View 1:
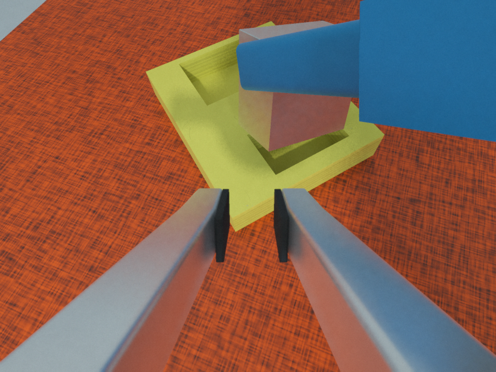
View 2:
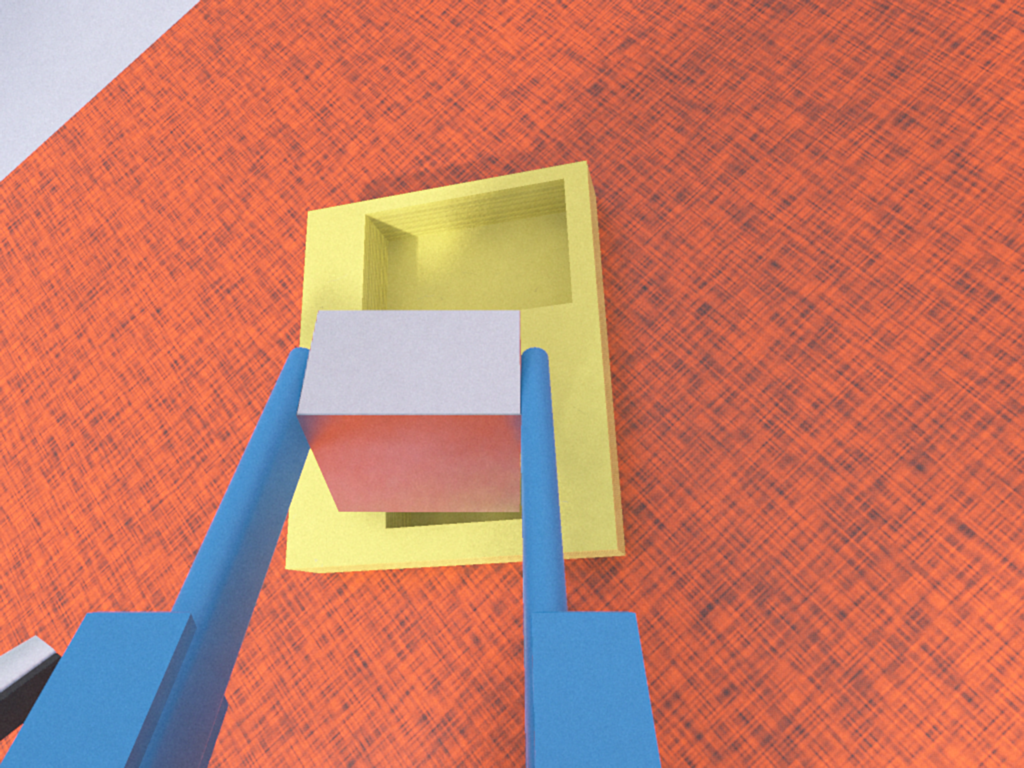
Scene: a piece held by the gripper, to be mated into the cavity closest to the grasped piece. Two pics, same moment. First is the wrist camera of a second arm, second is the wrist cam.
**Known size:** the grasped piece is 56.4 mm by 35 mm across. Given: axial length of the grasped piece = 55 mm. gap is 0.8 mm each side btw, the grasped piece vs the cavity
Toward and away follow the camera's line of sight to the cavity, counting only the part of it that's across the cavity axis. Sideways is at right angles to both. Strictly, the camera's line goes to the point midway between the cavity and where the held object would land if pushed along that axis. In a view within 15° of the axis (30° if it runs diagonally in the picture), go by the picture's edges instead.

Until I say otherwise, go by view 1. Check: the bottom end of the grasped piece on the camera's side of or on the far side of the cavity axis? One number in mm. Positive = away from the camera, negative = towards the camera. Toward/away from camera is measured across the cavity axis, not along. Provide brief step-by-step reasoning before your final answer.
View 1: leading end at (291, 127), cavity at (297, 135)
View 2: leading end at (432, 463), cavity at (465, 468)
Let g be the gap along the axis, d the offset away from view 1's camera, and s the offset to the right in view 1
s ≈ -5.0 mm
In view 1 it looks 4.6 mm out along the axis: 0.61 g + 0.79 d + 0.02 s = 4.6
In view 2 it looks 4.0 mm across the axis (down is positive): -1.0 d + 0.1 s = 4.0
Solving: g = 13.5 mm, d = -4.5 mm
So: -4.5
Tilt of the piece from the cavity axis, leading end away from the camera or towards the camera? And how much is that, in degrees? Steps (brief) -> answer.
If it were straight, the piece would be seen about 39° from end-on
It's seen about 62° from end-on
Its tail end leans 62 - 39 = 23° away from the camera, so its leading end points towards the camera
So: 23 deg towards
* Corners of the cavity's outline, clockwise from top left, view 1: (246, 134), (316, 100), (349, 135), (275, 174)
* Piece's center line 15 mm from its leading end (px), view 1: (293, 104)
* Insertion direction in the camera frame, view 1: [0.03, 0.47, 0.88]
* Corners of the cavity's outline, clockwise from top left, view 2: (387, 425), (545, 408), (551, 517), (385, 528)
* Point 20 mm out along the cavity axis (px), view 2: (445, 456)
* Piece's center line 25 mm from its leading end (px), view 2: (425, 421)
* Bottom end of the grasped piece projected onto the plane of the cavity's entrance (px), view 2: (446, 471)
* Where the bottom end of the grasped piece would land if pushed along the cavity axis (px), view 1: (289, 139)
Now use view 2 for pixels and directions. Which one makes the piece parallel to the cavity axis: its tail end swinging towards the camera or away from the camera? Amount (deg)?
3 deg away
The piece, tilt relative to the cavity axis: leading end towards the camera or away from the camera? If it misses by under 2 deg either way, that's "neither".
Away
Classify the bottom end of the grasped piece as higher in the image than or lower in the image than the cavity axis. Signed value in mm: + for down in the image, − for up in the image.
3.9
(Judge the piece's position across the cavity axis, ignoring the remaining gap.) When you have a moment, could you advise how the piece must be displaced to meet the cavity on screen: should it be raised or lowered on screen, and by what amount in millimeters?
Raised, 3.9 mm
